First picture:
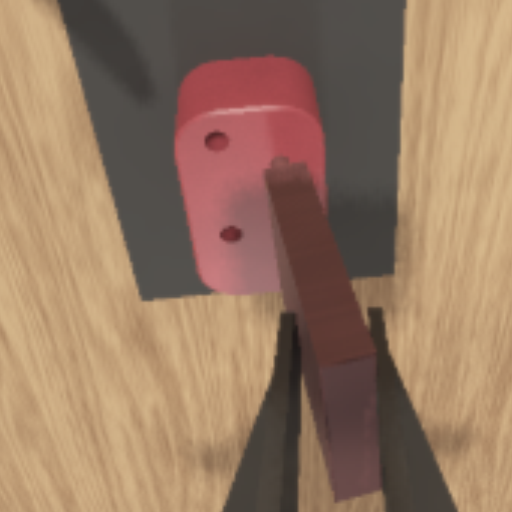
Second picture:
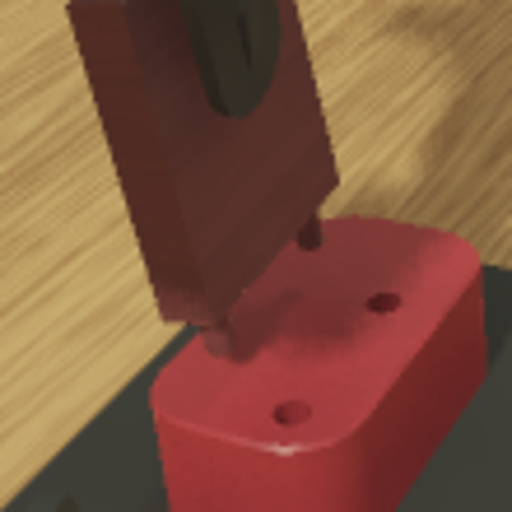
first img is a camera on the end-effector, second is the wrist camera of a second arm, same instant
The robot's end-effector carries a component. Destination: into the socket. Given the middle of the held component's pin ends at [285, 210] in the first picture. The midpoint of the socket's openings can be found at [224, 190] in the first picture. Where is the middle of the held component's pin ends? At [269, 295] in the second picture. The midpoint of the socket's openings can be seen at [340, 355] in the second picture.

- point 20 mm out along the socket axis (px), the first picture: [224, 251]
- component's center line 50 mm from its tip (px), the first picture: [340, 390]
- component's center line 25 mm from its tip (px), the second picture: [231, 155]
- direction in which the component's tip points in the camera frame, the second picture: [0.22, 0.90, 0.38]
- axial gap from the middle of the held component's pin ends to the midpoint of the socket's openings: 5 mm
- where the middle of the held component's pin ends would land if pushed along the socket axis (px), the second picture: [273, 322]
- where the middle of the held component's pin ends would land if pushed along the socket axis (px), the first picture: [284, 196]
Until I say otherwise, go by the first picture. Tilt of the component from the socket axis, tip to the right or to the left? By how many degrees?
left, 7°
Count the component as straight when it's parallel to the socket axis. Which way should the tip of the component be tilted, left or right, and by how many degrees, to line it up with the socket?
Right, 7 degrees
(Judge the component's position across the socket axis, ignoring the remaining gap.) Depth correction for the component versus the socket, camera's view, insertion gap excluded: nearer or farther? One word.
nearer
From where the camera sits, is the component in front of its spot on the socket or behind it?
behind
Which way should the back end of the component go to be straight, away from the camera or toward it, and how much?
Away from the camera, 2 degrees.
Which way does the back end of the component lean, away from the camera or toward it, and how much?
Toward the camera, 2 degrees.
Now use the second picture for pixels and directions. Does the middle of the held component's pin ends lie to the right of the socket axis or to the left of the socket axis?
left
